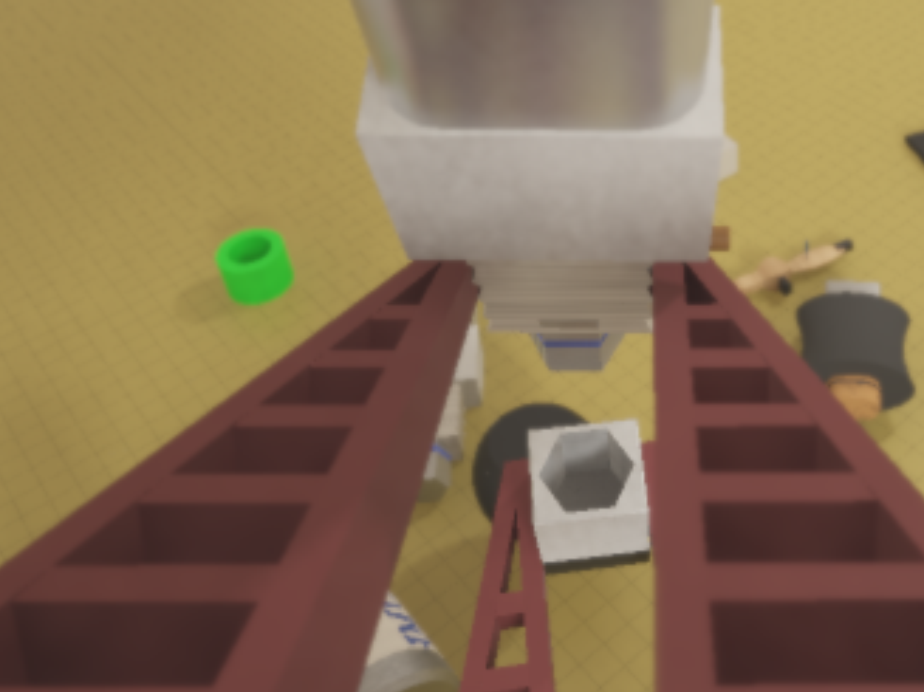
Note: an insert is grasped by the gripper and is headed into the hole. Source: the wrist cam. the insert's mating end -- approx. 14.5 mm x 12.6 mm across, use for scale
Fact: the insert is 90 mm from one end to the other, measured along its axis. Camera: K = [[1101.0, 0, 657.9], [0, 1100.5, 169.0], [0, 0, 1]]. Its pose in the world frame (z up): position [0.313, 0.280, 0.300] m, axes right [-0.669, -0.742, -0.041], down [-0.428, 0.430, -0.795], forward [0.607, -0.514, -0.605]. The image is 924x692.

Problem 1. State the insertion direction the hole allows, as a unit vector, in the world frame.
[0.21, -0.14, -0.97]
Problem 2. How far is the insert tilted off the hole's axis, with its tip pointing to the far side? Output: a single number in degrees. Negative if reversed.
9
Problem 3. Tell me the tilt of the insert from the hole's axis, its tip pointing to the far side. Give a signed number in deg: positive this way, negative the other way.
9
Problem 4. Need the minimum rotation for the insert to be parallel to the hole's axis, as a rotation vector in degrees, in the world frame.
[5, 7, 0]
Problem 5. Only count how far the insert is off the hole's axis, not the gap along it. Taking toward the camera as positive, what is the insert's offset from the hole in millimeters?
-8.8 mm
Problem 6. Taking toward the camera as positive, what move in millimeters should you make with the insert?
8.8 mm
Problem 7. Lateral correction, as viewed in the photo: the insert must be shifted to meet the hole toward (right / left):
Left
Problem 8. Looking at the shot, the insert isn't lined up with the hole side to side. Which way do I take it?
Left
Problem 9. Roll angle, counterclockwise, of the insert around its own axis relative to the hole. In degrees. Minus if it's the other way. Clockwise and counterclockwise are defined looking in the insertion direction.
-7
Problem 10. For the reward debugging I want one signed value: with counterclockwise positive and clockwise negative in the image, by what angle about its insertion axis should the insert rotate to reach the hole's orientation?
7°
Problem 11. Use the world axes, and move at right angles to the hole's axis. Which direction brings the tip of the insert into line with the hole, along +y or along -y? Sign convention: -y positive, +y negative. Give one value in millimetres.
-5.7
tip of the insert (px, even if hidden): (577, 331)
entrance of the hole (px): (586, 469)
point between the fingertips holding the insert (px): (569, 253)
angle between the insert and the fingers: 49°
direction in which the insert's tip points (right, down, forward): [-0.02, 0.50, 0.86]
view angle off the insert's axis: 22°
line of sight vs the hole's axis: 24°
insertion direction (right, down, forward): [0.00, 0.62, 0.78]
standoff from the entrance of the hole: 27.5 mm
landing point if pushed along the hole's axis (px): (587, 417)
